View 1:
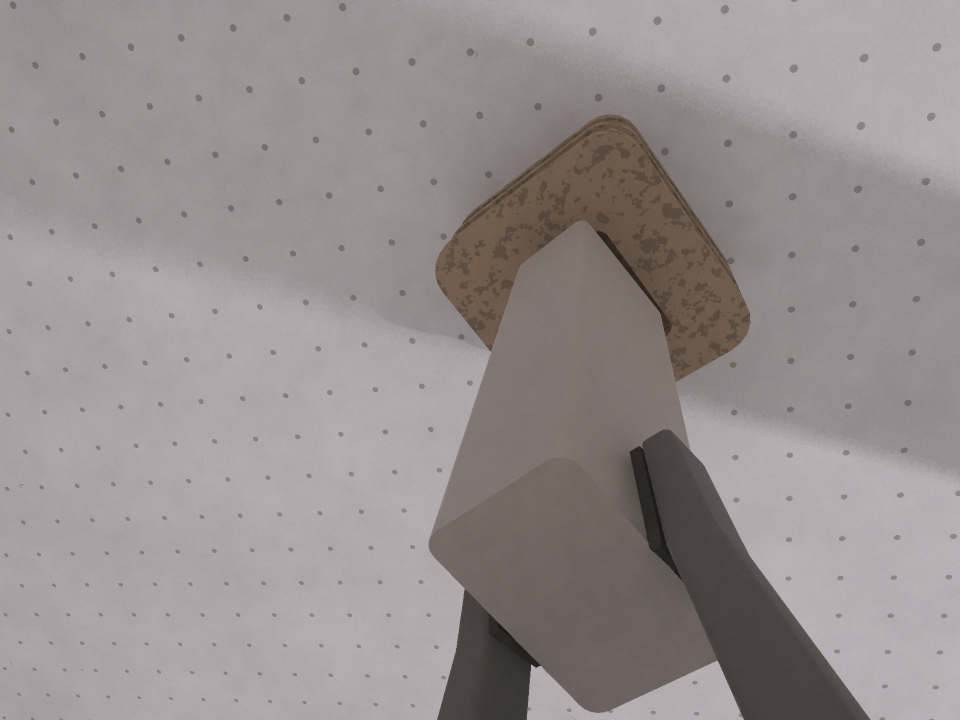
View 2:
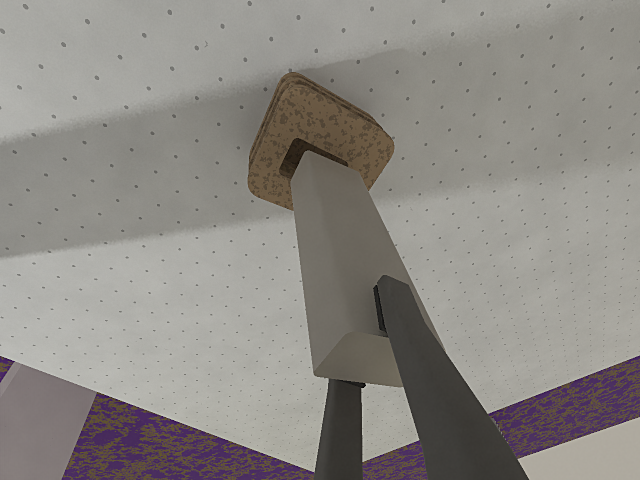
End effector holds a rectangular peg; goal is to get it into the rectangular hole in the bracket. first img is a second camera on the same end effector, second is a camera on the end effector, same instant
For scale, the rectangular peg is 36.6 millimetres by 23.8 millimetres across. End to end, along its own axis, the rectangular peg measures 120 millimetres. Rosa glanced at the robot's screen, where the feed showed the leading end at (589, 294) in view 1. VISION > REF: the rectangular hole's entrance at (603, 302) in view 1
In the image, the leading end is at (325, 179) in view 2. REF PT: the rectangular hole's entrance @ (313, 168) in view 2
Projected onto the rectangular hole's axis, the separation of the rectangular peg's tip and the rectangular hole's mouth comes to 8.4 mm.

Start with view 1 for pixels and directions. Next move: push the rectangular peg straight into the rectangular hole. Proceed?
No. Roll the rectangular peg 2° clockwise, as seen from its back end. Shift the rectangular peg 4 mm right and 5 mm to the far side. Then push it straight in.
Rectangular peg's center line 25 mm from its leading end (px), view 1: (588, 327)
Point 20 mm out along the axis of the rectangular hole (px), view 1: (601, 329)
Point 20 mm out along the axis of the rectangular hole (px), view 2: (318, 183)
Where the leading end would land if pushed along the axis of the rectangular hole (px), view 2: (323, 172)
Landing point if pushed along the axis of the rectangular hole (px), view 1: (590, 284)
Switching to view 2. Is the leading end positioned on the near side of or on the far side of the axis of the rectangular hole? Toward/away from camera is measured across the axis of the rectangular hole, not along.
Far side
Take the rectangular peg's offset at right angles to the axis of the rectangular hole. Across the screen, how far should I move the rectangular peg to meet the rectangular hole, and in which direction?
4 mm to the left
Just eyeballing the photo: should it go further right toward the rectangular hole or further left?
It should go further left.
